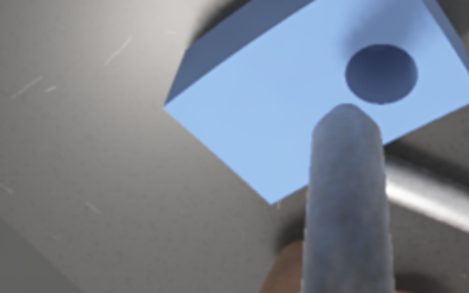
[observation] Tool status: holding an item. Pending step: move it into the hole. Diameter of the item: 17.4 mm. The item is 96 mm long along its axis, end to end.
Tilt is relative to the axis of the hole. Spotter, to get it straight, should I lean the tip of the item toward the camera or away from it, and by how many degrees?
Toward the camera, 3°
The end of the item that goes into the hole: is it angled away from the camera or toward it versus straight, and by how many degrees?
Away from the camera, 3°
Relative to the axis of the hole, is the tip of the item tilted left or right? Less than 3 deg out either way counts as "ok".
ok
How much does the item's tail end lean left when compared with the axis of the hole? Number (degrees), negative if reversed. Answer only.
1
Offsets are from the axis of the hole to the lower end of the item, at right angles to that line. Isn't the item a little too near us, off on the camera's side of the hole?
No
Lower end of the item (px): (346, 117)
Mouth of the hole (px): (381, 75)
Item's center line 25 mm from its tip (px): (347, 173)
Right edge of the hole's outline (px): (418, 73)
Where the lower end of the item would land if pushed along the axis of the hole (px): (345, 83)
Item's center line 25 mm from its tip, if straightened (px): (348, 177)
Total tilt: 3 deg
